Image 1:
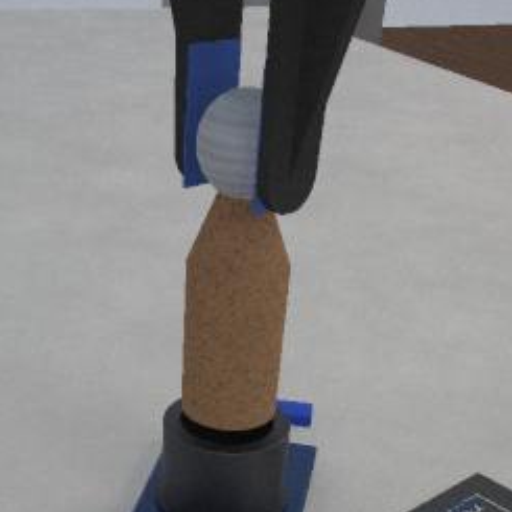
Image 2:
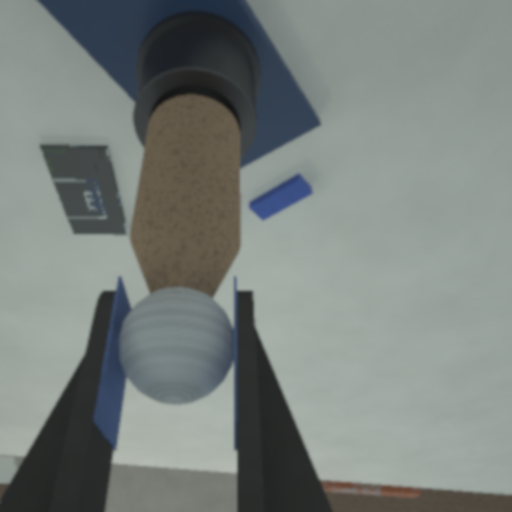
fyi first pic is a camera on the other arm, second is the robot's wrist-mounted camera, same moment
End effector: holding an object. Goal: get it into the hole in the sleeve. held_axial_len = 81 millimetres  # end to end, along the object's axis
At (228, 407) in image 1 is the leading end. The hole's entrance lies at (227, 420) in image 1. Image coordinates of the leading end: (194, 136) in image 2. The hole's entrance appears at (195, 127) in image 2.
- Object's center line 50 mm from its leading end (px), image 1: (241, 228)
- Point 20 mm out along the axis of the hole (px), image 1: (231, 355)
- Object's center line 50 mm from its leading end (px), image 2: (183, 271)
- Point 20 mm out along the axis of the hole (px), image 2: (191, 172)
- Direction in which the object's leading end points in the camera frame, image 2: [0.00, -0.82, 0.58]
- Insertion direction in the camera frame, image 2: [0.00, -0.82, 0.57]
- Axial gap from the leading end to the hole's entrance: 4.1 mm
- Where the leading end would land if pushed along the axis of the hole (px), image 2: (194, 127)
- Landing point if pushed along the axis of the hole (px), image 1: (227, 420)

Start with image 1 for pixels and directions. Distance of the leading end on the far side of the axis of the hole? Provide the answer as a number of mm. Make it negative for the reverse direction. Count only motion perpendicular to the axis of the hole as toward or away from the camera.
-0.1
